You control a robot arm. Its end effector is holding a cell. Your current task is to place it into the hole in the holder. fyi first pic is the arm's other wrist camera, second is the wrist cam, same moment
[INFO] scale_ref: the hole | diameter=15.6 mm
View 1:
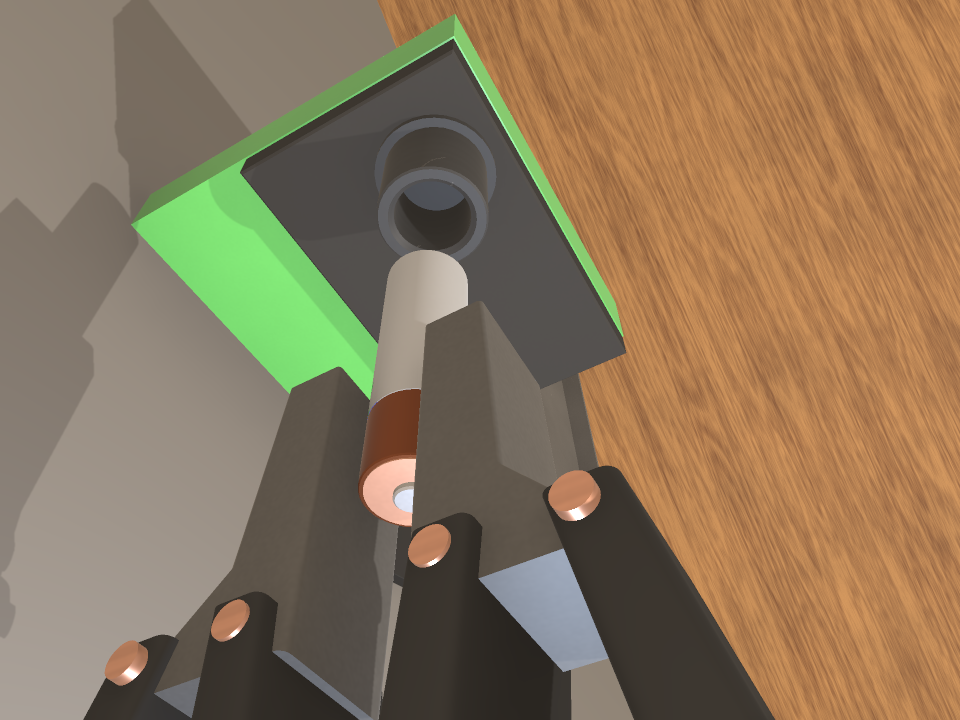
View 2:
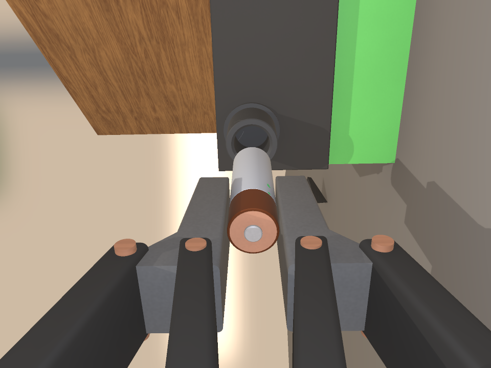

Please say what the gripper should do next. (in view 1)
It's lined up and straight, so push it straight in.
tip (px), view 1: (427, 283)
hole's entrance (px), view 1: (432, 219)
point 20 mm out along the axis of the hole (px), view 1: (428, 273)
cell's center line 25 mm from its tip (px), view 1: (421, 372)
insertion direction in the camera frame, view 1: [-0.01, -0.62, 0.78]
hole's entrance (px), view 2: (251, 144)
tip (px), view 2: (252, 164)
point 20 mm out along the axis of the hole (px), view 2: (252, 161)
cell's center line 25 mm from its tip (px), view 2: (252, 192)
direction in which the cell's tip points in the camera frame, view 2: [0.01, -0.41, 0.91]
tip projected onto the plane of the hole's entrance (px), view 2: (251, 144)
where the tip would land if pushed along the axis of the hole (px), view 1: (432, 219)
